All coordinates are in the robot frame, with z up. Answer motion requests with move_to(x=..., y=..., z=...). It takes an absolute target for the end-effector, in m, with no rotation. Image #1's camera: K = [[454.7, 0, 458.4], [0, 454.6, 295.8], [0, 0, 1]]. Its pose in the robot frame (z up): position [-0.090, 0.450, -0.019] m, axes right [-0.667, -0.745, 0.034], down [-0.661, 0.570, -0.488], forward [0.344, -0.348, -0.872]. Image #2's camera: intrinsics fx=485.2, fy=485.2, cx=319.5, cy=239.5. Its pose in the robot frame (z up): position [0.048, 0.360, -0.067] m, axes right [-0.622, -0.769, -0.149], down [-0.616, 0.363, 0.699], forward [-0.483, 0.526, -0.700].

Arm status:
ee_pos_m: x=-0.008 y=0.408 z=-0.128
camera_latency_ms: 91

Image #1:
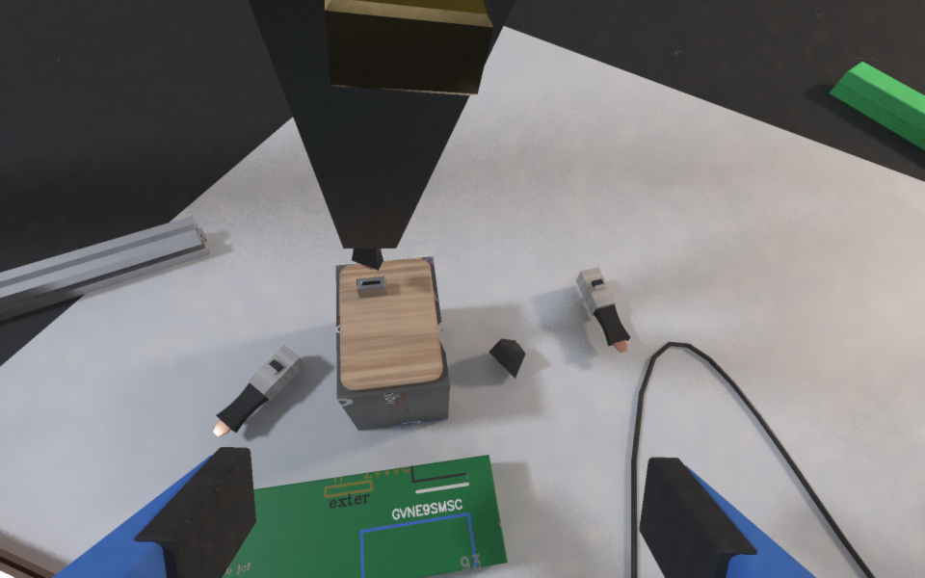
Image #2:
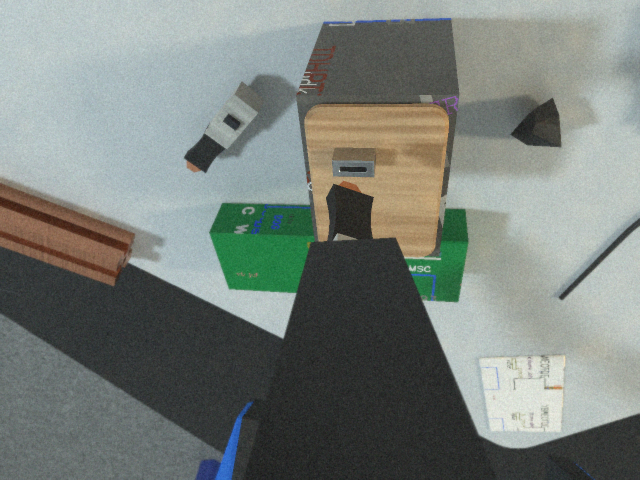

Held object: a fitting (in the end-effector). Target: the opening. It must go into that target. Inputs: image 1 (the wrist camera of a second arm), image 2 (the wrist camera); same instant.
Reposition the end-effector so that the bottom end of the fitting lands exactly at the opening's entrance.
move_to(x=-0.009, y=0.409, z=-0.136)
